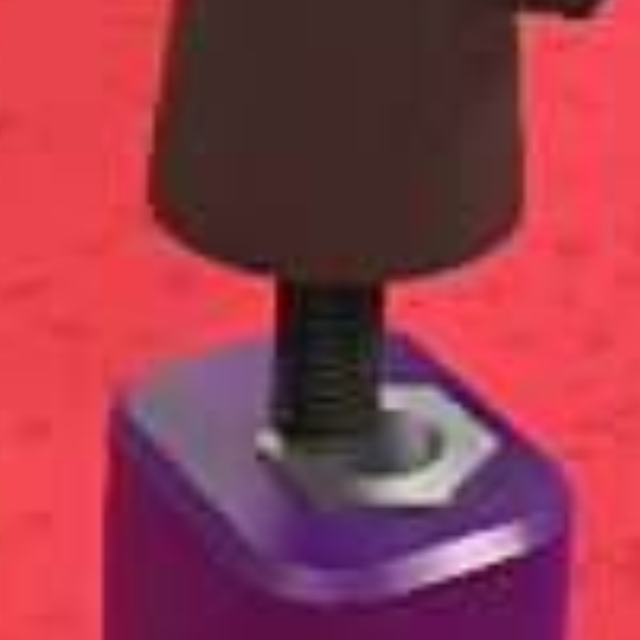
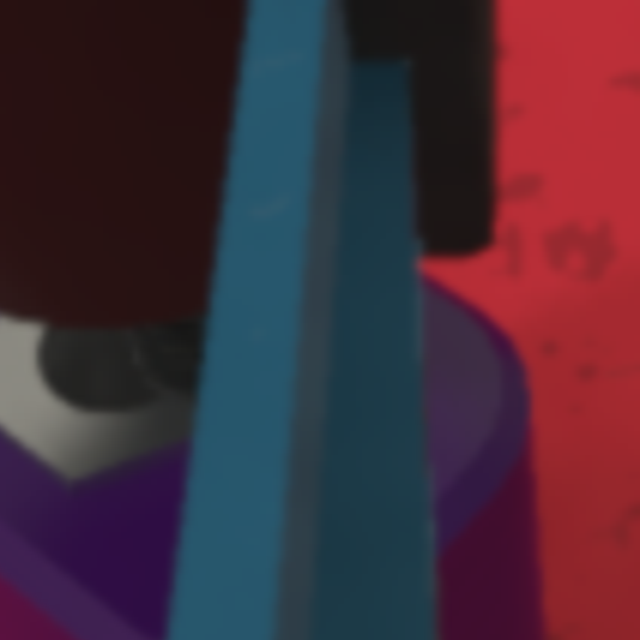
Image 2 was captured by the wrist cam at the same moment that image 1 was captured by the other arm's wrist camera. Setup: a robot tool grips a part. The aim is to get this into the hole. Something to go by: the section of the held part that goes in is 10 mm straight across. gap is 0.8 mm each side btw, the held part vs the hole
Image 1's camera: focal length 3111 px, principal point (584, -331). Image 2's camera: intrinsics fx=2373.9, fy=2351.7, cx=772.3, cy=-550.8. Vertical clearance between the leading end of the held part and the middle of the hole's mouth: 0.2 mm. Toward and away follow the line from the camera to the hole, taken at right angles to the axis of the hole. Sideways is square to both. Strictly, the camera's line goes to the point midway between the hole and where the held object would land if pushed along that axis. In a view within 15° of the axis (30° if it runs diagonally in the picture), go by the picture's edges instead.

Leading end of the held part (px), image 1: (323, 424)
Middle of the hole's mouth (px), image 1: (379, 442)
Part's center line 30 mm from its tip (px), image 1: (339, 118)
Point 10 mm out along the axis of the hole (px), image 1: (383, 341)
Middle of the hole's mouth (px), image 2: (124, 339)
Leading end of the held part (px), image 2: (205, 339)
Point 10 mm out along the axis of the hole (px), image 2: (104, 243)
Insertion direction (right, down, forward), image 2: [-0.02, 0.84, 0.54]
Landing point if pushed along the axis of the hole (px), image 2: (205, 342)
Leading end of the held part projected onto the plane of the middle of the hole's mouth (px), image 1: (323, 426)

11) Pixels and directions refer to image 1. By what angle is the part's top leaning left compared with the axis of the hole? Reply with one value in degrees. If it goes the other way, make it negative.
-1.0

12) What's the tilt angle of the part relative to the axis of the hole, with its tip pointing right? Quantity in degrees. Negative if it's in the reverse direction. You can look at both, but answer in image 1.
-1.0

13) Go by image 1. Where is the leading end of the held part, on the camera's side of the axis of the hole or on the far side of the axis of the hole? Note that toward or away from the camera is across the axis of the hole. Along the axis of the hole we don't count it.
Far side

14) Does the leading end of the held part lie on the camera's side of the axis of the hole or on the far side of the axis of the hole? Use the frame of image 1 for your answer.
Far side

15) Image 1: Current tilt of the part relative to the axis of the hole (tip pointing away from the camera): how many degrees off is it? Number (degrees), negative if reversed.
+0.5

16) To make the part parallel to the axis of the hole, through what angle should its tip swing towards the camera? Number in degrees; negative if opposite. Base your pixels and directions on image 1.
+0.5

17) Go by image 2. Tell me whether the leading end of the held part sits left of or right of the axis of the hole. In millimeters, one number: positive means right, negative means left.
+5.1
